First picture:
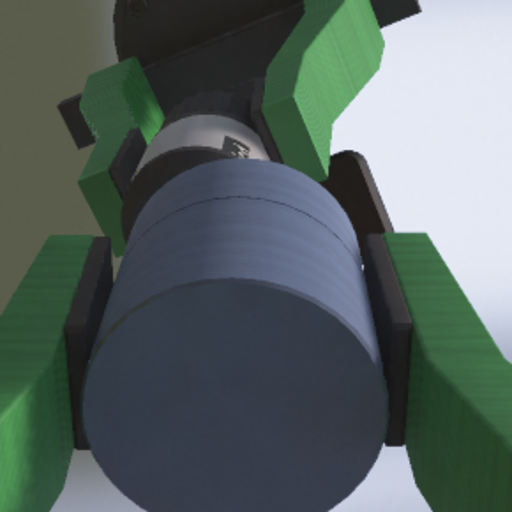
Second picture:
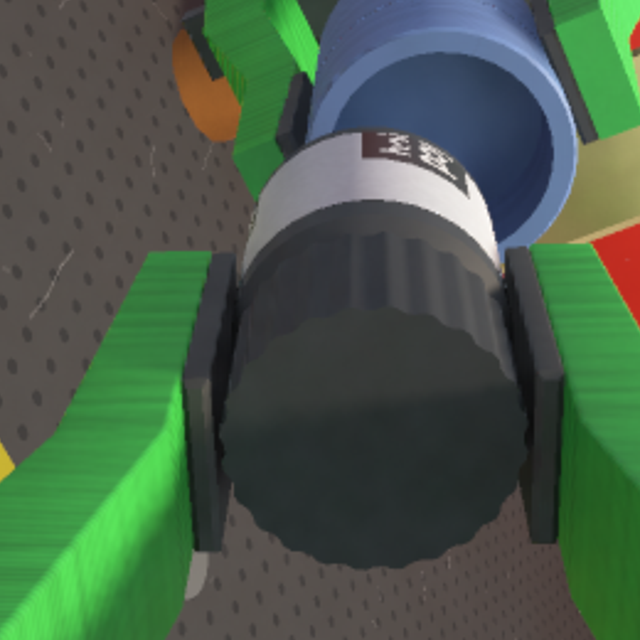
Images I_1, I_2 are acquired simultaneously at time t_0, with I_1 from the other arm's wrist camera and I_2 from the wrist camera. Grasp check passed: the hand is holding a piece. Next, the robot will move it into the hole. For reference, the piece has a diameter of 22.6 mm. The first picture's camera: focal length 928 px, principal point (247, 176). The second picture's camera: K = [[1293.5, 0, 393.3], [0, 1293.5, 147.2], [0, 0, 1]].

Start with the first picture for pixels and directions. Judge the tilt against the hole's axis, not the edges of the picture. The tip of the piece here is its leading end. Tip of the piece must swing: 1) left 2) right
2
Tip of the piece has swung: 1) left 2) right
1
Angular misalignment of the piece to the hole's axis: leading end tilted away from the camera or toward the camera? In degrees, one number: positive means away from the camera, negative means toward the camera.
-1.0
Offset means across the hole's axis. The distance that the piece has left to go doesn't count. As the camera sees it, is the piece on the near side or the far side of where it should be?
the far side
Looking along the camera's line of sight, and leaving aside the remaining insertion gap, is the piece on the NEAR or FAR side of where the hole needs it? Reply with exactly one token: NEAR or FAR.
FAR
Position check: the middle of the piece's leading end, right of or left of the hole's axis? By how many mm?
6.7 mm left
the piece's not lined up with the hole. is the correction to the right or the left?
to the right
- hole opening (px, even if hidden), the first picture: (243, 265)
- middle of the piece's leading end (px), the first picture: (196, 229)
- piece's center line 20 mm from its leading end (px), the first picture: (209, 179)
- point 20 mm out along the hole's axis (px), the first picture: (247, 203)
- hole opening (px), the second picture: (441, 158)
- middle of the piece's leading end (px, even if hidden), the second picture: (370, 230)
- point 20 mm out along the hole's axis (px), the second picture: (450, 243)
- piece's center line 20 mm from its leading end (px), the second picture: (372, 332)
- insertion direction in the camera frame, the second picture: [-0.01, -0.38, 0.92]
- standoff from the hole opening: 16.2 mm
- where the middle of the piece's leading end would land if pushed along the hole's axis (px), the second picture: (371, 164)
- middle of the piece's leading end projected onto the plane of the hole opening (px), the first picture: (187, 282)
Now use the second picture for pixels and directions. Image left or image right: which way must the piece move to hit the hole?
Image right
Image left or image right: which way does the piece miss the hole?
Image left
